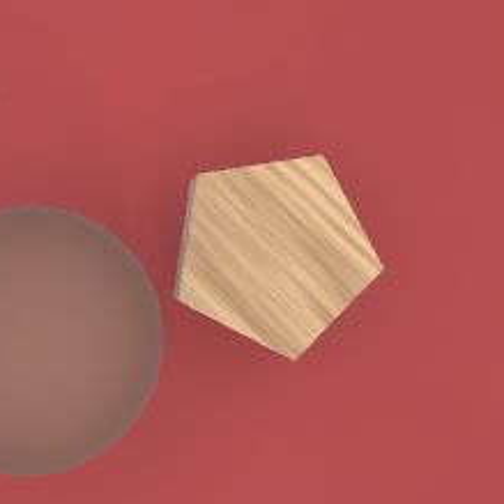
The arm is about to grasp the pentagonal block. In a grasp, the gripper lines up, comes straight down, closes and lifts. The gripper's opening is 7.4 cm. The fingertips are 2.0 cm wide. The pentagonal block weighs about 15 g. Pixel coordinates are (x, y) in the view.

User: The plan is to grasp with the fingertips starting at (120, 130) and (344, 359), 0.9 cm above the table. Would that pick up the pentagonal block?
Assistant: Yes.
